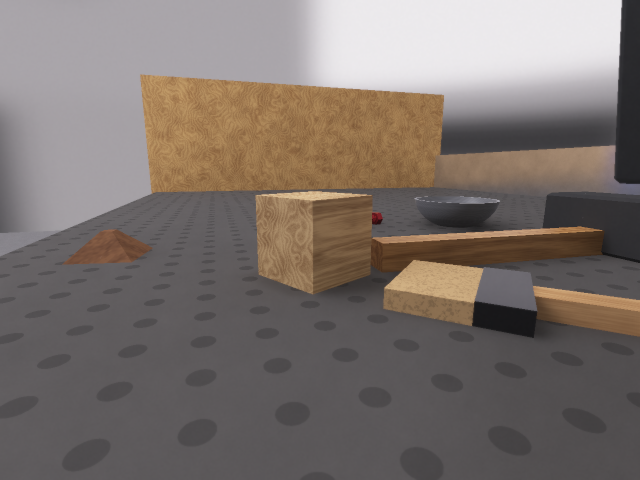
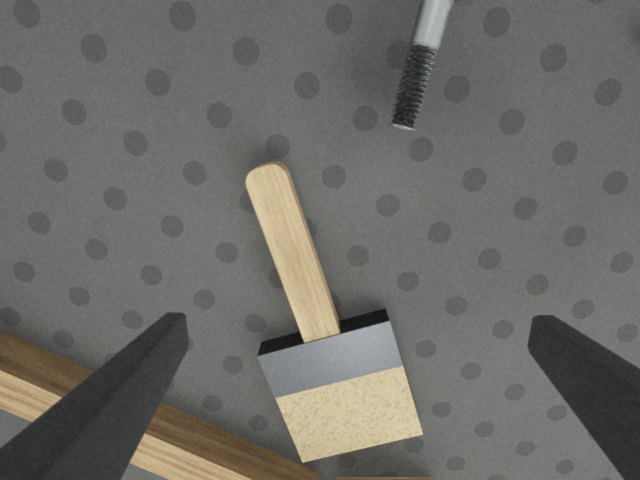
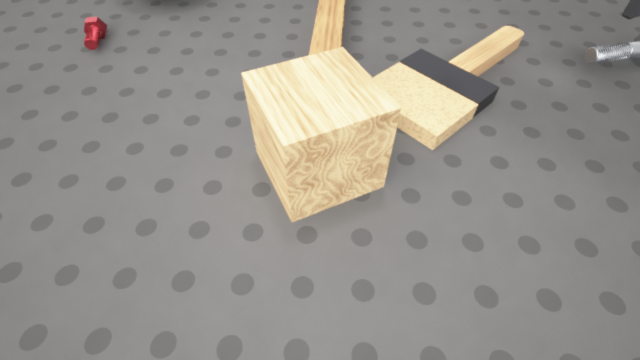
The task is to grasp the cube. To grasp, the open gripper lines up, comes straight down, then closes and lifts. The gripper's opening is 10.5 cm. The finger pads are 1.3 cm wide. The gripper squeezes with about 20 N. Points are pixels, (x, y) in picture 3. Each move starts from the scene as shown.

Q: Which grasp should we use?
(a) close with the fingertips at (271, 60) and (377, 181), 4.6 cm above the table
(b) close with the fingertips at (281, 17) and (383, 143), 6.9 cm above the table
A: (a)

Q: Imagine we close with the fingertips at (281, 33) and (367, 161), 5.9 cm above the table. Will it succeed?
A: No.

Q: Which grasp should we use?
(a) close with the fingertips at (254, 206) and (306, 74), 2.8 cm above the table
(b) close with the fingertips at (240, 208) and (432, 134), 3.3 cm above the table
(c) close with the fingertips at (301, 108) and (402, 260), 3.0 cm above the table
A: (b)
